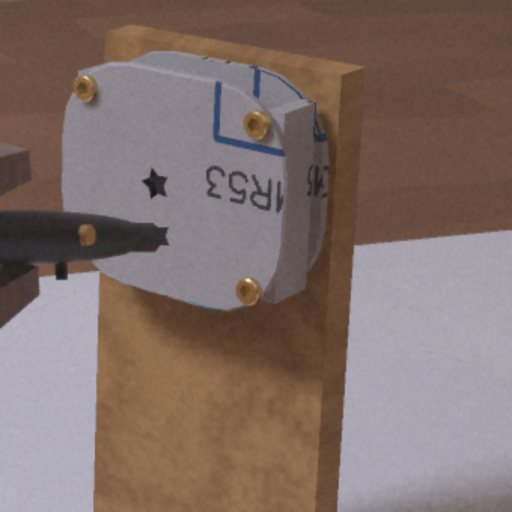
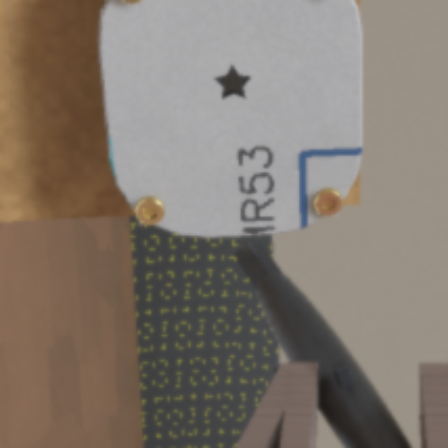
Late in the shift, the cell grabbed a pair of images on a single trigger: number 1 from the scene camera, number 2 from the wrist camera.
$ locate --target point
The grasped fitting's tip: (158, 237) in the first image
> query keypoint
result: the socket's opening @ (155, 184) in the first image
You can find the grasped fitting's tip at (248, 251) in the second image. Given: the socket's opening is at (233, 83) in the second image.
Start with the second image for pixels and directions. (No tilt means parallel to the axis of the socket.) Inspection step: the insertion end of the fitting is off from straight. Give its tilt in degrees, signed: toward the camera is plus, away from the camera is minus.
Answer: 6.2°

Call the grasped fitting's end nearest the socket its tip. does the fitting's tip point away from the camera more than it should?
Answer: no

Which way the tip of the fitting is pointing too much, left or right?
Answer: It points too much to the left.

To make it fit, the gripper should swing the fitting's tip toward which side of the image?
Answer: Right

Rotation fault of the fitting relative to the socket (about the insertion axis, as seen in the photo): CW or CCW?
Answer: CCW

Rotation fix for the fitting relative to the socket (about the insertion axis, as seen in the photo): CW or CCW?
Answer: CW

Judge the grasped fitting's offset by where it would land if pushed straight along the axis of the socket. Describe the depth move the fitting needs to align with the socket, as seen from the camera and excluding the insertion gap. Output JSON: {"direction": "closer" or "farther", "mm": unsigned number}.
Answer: {"direction": "closer", "mm": 16.9}

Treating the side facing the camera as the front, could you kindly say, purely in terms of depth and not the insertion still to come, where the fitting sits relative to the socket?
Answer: Behind it

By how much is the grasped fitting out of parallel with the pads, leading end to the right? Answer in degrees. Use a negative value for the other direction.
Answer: -22.6
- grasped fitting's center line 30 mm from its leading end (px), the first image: (49, 237)
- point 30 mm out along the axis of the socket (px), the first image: (38, 227)
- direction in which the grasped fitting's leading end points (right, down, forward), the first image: [0.51, 0.07, 0.85]
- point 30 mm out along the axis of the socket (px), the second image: (242, 157)
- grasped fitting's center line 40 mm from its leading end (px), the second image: (355, 412)
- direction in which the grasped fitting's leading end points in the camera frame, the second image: [-0.38, -0.53, 0.76]
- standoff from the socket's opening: 22.4 mm
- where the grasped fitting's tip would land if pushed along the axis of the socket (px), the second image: (241, 189)
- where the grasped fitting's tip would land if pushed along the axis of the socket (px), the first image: (241, 202)
